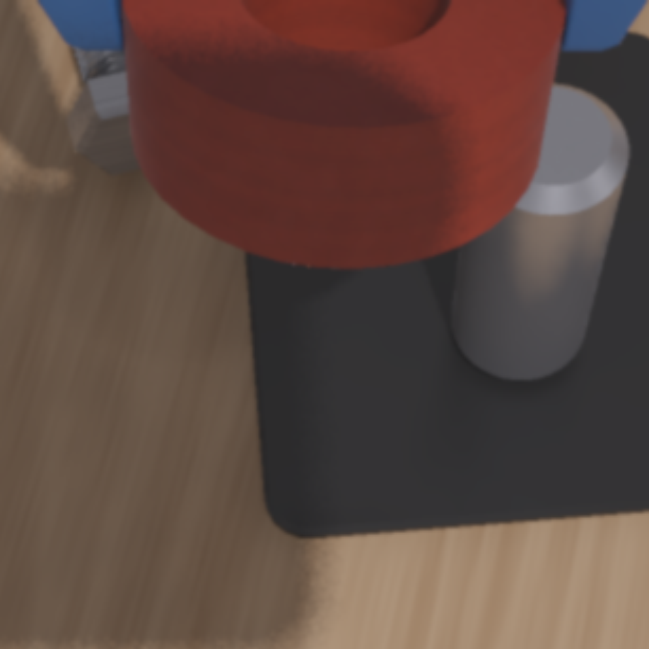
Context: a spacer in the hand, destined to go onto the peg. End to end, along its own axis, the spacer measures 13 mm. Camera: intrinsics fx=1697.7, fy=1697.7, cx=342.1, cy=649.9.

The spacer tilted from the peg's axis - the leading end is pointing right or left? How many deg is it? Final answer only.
left, 1°
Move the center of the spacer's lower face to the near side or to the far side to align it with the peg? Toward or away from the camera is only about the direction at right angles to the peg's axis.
far side
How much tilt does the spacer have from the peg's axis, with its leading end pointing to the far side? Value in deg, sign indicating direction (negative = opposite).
-14
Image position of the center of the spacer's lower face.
(336, 127)
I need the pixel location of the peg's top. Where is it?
(552, 135)
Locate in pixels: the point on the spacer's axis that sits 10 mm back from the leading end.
(342, 22)
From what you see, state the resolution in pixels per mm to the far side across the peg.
8.2
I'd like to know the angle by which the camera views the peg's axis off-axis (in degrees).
38°
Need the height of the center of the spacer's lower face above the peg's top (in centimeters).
2.5 cm
